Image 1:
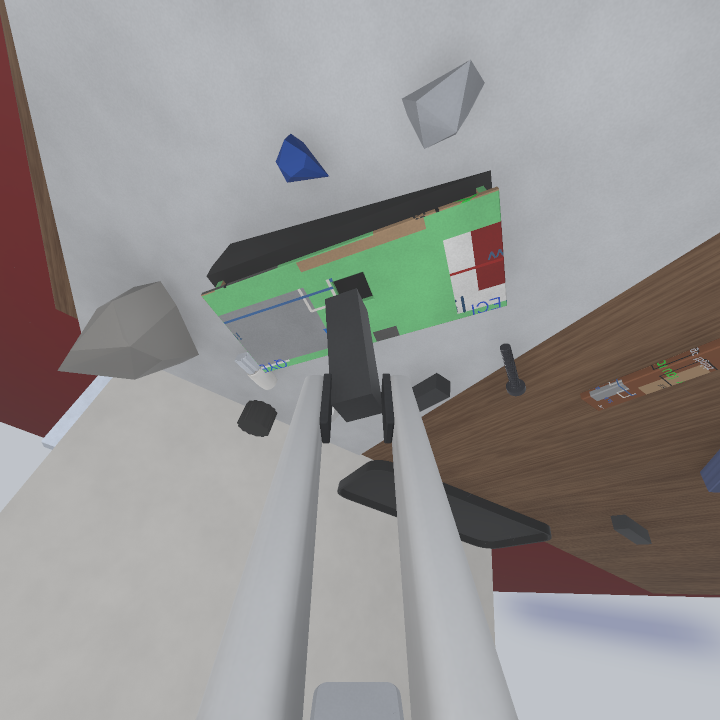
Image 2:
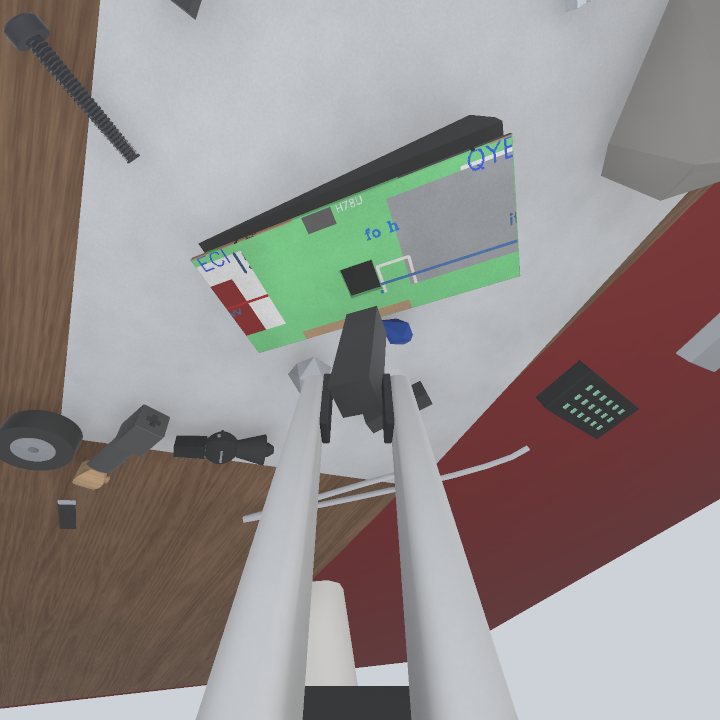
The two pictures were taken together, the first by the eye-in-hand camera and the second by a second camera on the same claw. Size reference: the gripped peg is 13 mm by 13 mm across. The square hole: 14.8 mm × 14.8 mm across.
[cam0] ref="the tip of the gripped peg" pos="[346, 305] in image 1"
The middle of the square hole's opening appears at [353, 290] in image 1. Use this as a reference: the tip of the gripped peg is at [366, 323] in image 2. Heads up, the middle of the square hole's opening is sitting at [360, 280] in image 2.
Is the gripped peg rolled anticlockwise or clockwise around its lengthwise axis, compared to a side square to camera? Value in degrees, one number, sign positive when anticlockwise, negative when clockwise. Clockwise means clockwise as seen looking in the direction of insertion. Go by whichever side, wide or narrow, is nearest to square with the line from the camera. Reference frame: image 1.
16
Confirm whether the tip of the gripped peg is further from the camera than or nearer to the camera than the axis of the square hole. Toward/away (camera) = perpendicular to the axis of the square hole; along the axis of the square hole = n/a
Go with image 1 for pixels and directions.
nearer
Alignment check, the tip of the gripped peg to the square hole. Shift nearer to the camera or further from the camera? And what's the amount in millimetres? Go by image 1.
7.8 mm further
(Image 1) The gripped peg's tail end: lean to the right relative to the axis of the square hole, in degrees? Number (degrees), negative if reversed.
5
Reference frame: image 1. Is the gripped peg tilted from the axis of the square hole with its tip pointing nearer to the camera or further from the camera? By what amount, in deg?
7° nearer
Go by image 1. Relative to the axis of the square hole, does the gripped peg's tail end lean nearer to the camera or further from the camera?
further
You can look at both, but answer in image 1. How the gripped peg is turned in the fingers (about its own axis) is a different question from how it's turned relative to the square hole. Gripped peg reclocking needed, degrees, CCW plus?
-20°
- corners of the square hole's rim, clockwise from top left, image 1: [331, 282], [363, 272], [373, 298], [344, 308]
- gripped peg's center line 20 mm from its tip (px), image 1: [351, 343]
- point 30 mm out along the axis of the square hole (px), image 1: [353, 334]
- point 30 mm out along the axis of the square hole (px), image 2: [360, 319]
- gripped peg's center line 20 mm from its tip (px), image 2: [362, 350]
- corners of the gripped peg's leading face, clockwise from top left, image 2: [346, 314], [376, 305], [386, 332], [357, 340]
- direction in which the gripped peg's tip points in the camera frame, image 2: [0.10, -0.58, 0.81]
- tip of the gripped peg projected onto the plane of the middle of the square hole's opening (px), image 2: [366, 295]
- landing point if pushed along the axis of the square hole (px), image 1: [347, 275]
